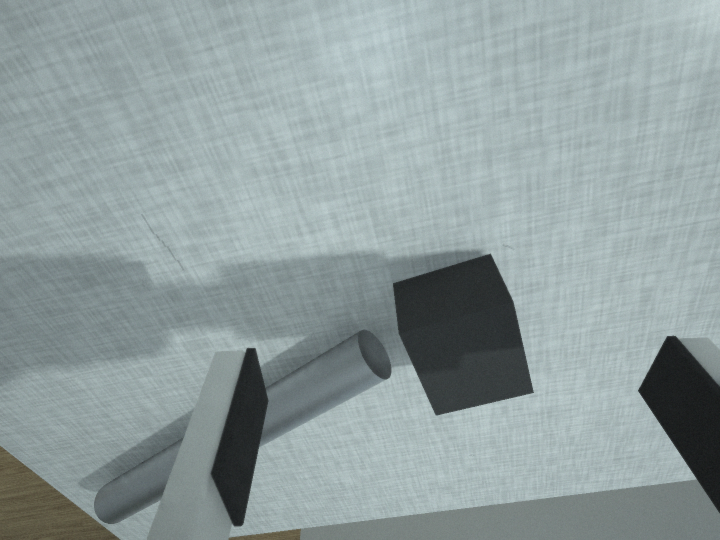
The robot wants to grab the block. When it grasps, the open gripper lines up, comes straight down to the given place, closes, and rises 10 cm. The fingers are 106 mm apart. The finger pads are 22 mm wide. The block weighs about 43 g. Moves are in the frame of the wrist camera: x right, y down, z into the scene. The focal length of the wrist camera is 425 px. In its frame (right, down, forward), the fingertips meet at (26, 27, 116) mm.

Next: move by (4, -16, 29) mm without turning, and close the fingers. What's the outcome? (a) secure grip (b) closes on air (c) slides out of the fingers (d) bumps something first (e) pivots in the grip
a

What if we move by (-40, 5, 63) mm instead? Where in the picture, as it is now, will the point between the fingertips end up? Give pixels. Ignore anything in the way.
(328, 347)

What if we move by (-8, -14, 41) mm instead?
(408, 305)

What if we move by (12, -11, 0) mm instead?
(499, 330)

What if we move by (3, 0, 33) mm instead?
(442, 347)

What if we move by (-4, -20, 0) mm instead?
(441, 297)

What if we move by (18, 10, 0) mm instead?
(521, 407)

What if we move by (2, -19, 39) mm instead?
(438, 293)
